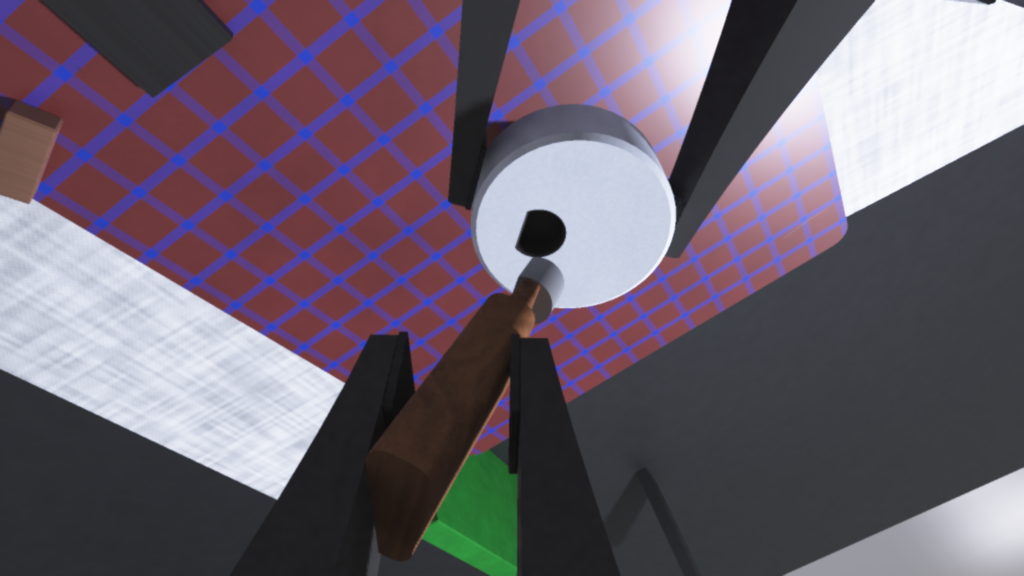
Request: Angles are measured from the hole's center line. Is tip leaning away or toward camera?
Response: away
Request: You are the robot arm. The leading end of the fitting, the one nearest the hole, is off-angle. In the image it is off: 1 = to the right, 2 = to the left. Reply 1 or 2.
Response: 1
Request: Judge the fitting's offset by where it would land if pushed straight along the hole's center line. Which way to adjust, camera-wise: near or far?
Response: Near.
